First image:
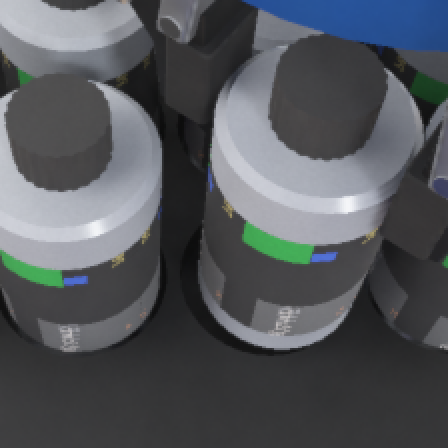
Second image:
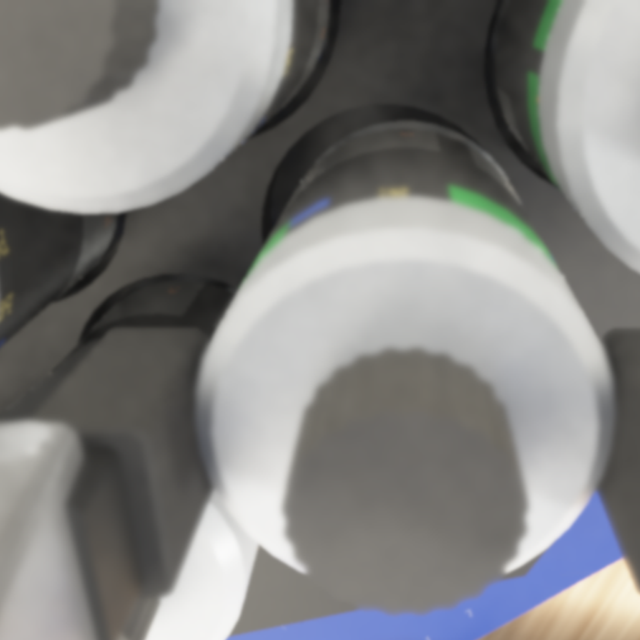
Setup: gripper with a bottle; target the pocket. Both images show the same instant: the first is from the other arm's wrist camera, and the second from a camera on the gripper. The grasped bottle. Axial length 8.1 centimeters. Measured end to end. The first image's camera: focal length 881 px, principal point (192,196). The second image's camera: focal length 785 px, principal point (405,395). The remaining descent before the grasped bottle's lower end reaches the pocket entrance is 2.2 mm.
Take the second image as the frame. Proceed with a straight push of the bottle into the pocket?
Not yet. Move the bottle 0.3 cm left. Then slide it straight in.
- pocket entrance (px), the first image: (264,275)
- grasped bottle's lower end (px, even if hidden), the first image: (275,278)
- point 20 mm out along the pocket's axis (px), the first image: (274,238)
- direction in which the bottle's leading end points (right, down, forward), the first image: [-0.04, 0.52, 0.85]
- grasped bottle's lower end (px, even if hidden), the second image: (405,240)
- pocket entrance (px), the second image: (387,236)
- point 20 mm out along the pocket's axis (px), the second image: (384,272)
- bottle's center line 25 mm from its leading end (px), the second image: (405,288)
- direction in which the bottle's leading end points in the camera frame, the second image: [0.00, -0.45, 0.89]
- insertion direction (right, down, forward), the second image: [0.00, -0.45, 0.89]
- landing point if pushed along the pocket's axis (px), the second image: (405,237)
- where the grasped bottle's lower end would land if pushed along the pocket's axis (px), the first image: (274,282)
